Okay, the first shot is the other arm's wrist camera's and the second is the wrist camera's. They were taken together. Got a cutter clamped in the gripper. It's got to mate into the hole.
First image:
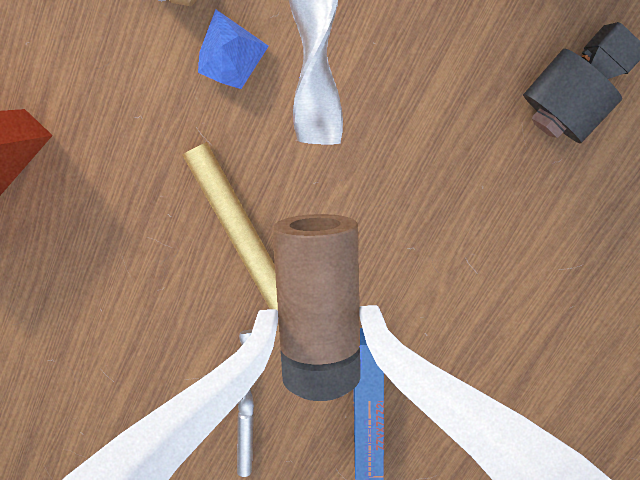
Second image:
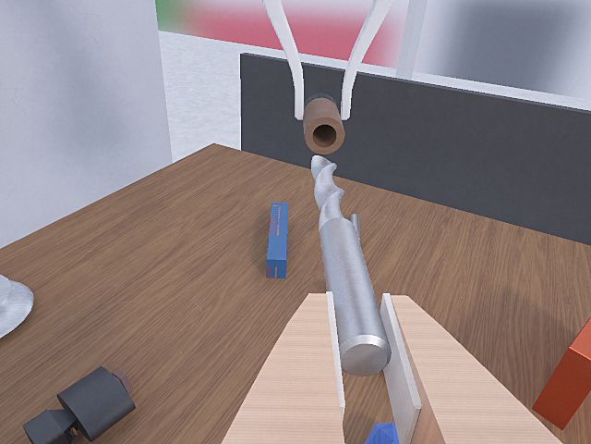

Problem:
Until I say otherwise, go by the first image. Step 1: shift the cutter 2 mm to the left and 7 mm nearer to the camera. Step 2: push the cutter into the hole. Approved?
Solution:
No. Swing the cutter's tail end 5 degrees further from the camera, pivoting on its leading end. Then make that move, and slide it straight in.
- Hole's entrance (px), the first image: (315, 224)
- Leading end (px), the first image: (318, 141)
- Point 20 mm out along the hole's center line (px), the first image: (311, 145)
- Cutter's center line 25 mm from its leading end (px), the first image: (314, 36)
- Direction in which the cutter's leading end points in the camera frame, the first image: [0.04, 0.93, 0.38]
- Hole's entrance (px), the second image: (324, 136)
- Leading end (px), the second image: (323, 163)
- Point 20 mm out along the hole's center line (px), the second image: (327, 150)
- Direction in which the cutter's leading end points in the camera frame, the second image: [-0.01, -0.46, 0.89]
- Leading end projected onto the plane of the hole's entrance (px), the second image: (320, 148)
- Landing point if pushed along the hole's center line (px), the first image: (321, 217)
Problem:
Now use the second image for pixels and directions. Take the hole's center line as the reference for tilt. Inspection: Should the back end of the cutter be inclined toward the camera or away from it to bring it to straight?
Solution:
The back end should be inclined 5° away from the camera.
